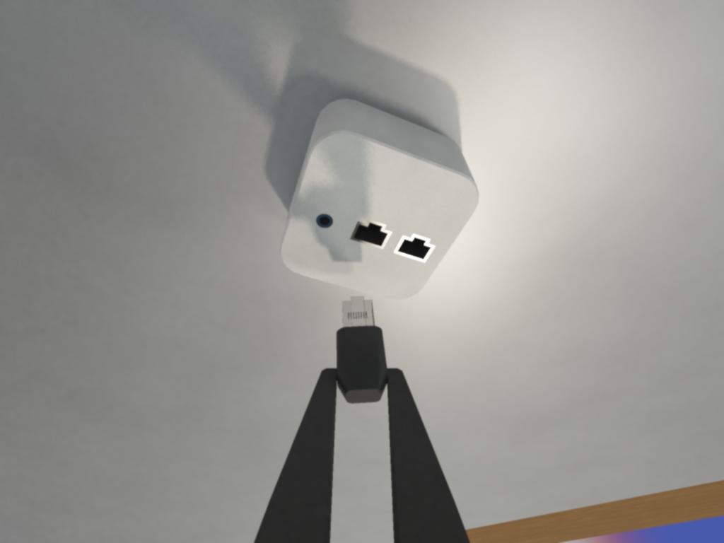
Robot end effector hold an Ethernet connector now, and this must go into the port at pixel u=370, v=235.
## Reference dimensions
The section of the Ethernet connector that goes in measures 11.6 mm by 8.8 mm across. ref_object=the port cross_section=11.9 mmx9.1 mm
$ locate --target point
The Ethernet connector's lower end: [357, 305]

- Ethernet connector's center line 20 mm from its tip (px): [360, 347]
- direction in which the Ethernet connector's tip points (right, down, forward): [-0.06, -0.67, 0.74]
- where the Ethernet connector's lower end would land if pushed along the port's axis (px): [357, 276]
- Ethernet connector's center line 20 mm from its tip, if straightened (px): [356, 346]
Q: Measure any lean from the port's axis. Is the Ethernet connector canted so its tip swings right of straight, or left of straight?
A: Left
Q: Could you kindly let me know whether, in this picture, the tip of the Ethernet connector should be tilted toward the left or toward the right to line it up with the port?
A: The tip should be tilted toward the right.
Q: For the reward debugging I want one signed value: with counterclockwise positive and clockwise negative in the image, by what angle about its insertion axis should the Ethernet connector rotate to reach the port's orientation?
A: -21°
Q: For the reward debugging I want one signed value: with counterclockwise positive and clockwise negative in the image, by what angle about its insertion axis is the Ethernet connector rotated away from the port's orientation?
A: 21°
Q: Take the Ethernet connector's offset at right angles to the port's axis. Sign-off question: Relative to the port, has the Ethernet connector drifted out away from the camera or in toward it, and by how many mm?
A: Out away from the camera, 21.3 mm
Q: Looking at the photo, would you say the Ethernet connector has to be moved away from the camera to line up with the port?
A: No
